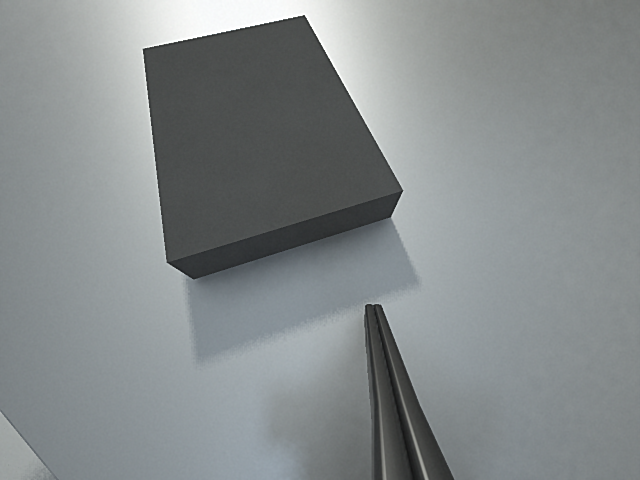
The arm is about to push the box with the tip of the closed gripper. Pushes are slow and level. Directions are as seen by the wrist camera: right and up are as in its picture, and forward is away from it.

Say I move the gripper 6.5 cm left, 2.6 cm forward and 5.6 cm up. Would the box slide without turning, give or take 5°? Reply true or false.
false

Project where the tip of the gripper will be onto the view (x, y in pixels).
[249, 201]

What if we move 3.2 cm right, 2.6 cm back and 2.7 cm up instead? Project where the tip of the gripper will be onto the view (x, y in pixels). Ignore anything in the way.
[470, 257]

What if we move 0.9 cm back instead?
[376, 316]
